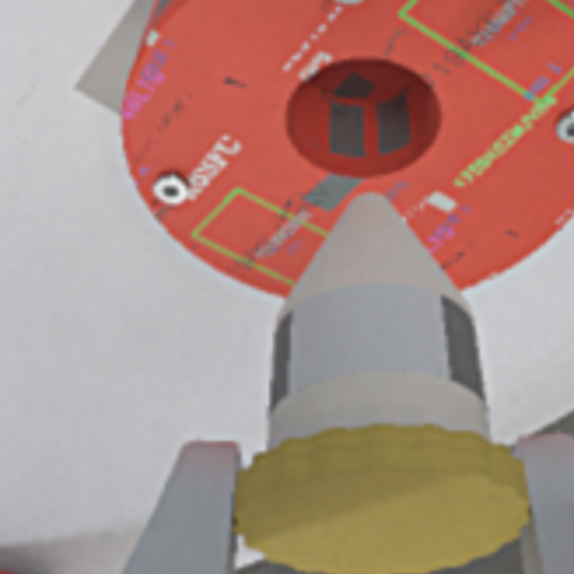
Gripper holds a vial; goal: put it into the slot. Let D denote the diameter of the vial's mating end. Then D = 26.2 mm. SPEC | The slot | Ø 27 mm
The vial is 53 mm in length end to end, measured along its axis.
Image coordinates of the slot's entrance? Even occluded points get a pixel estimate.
(363, 121)

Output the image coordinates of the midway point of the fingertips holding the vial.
(378, 454)

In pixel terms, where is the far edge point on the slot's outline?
(365, 178)

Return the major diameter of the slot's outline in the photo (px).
157 px

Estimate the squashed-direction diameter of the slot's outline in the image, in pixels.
120 px

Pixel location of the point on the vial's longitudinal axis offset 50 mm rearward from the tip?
(381, 510)

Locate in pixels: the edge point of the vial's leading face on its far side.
(369, 222)

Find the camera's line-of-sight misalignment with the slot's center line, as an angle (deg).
39 degrees

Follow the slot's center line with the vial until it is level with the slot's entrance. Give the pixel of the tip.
(365, 121)
